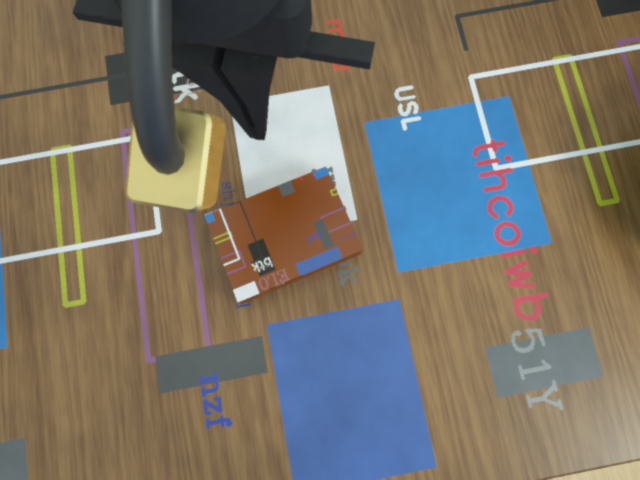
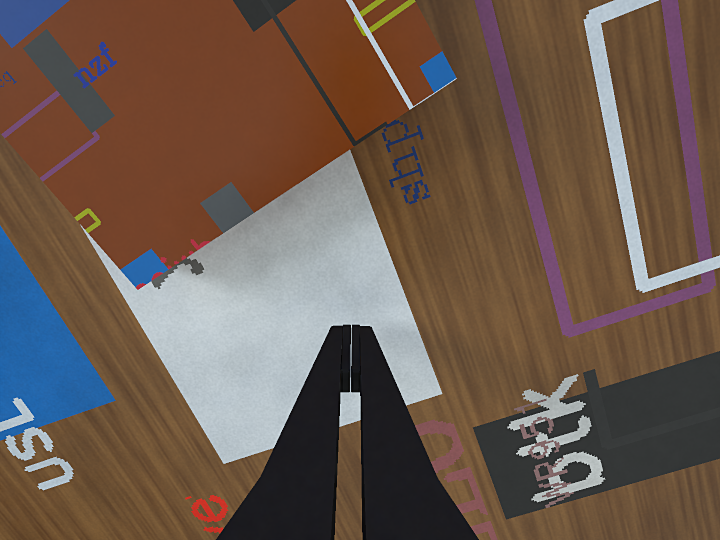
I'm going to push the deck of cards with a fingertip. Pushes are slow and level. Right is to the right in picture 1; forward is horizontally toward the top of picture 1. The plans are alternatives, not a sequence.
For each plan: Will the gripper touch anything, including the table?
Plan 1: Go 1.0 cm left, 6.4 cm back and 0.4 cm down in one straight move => Yes.
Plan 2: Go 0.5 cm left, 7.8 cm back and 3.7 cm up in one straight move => No.
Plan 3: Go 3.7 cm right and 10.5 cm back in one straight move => Yes.
